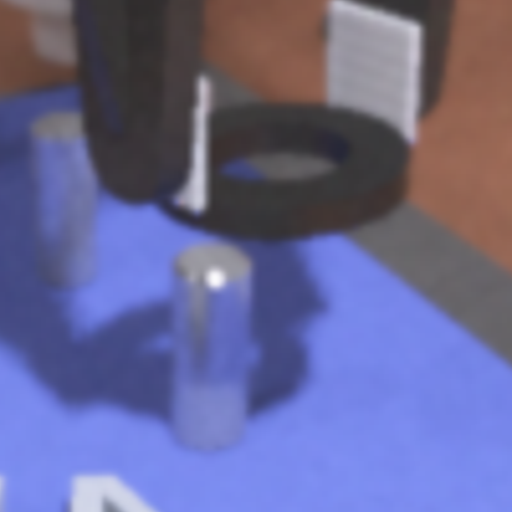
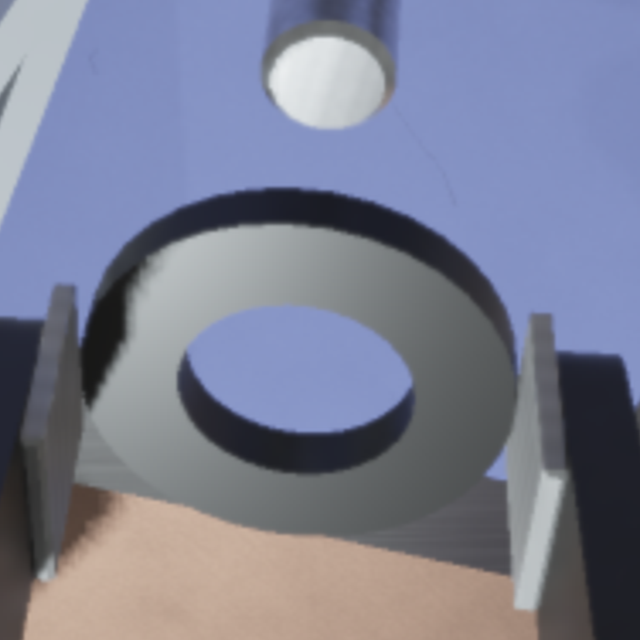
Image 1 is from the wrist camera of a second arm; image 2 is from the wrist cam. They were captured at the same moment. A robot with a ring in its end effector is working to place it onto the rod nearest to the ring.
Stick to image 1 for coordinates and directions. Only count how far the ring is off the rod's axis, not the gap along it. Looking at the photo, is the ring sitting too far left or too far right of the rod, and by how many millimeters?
Too far right, 7.8 mm
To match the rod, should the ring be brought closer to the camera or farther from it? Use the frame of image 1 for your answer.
Farther
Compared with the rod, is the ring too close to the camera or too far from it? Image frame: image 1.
Too close
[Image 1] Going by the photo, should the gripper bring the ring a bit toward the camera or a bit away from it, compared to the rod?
A bit away from the camera, 9.4 mm.
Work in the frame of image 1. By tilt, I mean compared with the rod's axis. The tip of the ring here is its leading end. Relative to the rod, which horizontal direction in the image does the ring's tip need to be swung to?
Left
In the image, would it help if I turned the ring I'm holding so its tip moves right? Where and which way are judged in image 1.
No
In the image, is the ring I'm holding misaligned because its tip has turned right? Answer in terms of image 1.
Yes
